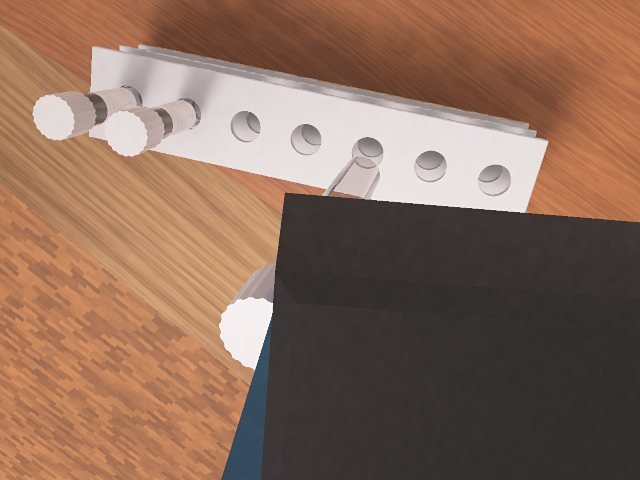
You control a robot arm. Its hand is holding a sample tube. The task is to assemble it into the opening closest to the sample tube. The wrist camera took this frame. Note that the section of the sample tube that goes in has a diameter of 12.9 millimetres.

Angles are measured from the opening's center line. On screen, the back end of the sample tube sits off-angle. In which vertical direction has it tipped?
Down
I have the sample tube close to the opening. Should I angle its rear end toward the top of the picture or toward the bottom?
Top
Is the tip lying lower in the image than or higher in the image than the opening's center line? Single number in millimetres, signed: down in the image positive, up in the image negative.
-3.2
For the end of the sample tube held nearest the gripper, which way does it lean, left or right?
left
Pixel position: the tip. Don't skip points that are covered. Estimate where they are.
(361, 174)
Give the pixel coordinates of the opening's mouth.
(367, 153)
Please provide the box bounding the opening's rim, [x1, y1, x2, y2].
[351, 137, 383, 168]
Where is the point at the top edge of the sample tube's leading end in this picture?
(361, 157)
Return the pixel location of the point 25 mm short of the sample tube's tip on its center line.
(346, 198)
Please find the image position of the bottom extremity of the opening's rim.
(367, 168)
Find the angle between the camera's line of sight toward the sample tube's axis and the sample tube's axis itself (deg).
20
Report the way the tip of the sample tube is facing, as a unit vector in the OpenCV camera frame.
[0.25, -0.39, 0.89]
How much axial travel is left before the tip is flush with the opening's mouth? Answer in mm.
Can't tell exactly from nearly end-on: probably 47 to 74 mm. A side view would help.
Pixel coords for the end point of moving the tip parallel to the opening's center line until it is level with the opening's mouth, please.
(373, 145)
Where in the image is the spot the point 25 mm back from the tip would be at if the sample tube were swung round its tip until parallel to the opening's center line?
(353, 192)
